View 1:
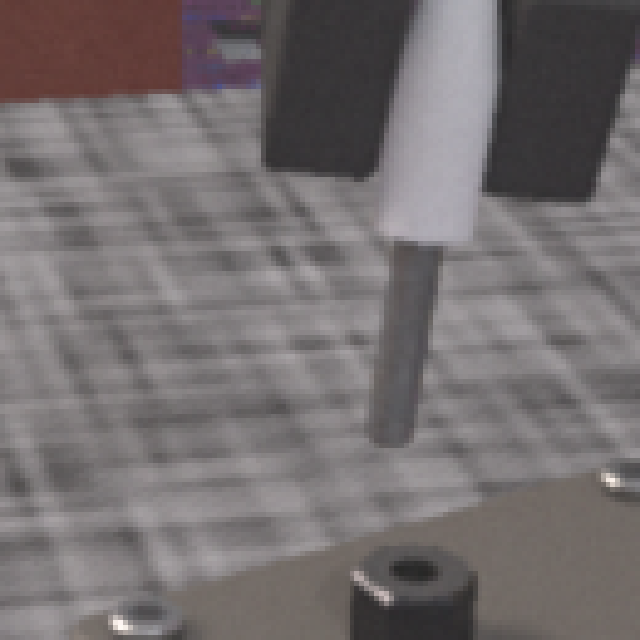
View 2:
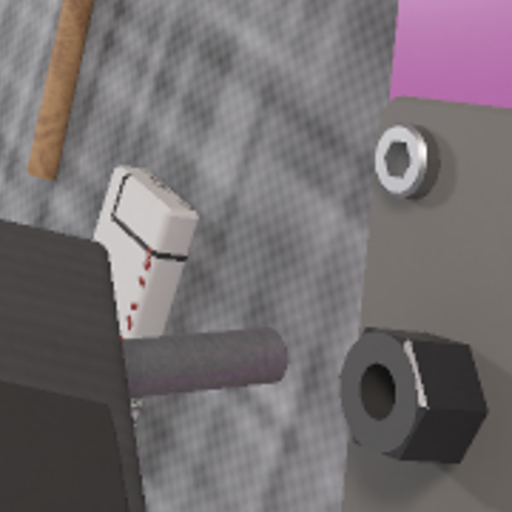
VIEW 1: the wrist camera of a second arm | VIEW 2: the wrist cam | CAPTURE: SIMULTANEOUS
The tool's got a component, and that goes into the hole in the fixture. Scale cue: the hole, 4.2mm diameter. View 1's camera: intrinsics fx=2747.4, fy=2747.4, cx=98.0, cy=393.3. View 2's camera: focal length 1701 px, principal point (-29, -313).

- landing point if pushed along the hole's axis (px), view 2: (393, 364)
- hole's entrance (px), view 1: (415, 571)
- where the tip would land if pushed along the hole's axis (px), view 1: (381, 570)
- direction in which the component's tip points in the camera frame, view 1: [-0.11, 0.93, 0.35]
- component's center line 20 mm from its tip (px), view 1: (425, 203)
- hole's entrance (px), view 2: (378, 391)
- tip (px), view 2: (276, 354)
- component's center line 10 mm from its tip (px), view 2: (168, 364)
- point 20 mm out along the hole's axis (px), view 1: (427, 348)
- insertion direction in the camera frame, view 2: [0.87, 0.24, 0.43]
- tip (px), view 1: (387, 442)

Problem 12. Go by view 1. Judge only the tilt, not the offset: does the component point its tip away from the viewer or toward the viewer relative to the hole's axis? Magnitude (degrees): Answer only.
5° toward

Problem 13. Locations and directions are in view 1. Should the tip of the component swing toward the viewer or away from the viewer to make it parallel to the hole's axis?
away

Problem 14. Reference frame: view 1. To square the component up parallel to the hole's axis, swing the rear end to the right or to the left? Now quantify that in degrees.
6° left

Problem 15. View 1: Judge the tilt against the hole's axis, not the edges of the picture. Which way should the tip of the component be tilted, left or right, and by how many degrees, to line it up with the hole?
Right, 6 degrees
